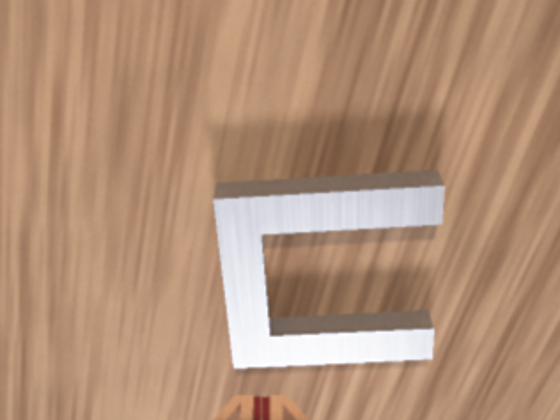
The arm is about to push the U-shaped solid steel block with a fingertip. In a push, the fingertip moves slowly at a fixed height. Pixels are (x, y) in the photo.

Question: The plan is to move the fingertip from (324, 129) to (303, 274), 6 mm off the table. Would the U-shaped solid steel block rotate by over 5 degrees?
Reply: No.
